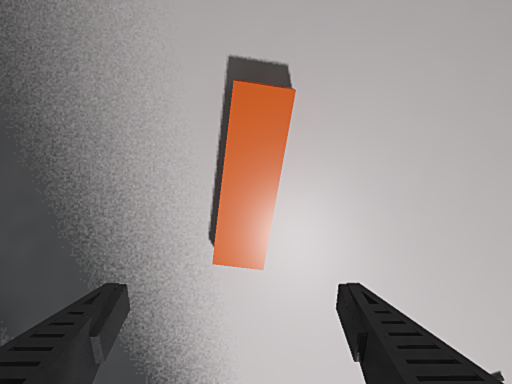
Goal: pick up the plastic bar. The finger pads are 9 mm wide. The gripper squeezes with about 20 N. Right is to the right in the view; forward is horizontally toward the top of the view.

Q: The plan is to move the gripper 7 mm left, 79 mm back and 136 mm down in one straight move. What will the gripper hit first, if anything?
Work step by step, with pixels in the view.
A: Path of the gripper's tip: [233, 295] to [235, 265]
Height above the table: 166 mm to 30 mm
Nothing is in the way.
Answer: Nothing

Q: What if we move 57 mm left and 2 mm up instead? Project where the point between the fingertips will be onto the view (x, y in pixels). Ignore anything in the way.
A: [34, 301]

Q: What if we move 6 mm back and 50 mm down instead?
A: [239, 233]
